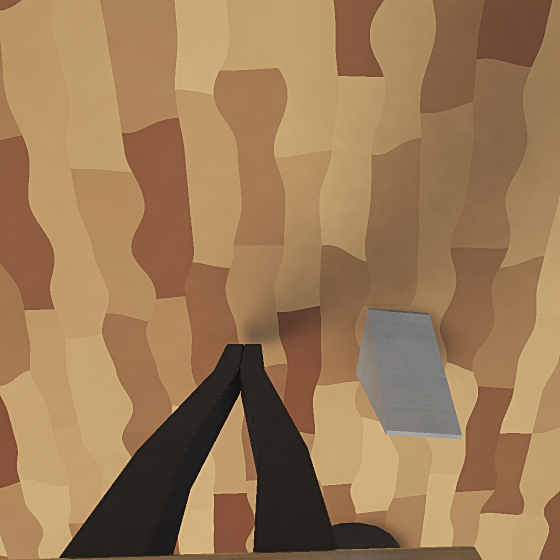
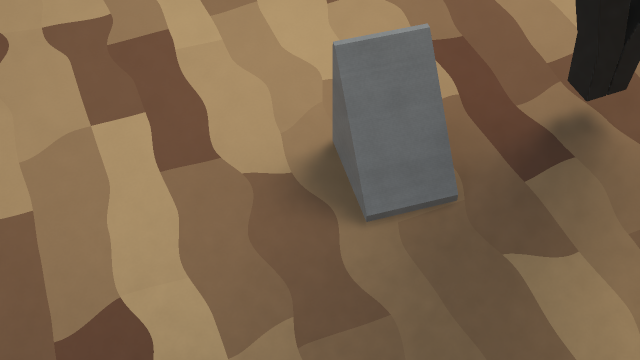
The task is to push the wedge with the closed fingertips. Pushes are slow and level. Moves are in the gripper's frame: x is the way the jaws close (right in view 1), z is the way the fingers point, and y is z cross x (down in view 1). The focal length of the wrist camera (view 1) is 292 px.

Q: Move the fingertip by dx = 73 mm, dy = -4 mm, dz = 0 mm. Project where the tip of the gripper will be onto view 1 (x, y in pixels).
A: [400, 345]

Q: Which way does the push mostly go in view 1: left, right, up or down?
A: right

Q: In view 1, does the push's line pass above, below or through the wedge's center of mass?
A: Above it

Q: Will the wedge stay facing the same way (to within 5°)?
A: No.

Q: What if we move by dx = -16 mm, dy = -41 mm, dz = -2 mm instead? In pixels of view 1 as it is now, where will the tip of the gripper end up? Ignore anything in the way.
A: [203, 271]

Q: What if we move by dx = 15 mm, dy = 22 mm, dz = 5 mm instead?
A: [276, 388]

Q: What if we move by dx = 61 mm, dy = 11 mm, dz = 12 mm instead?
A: [363, 362]

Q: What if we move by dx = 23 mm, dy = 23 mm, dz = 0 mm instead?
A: [292, 397]
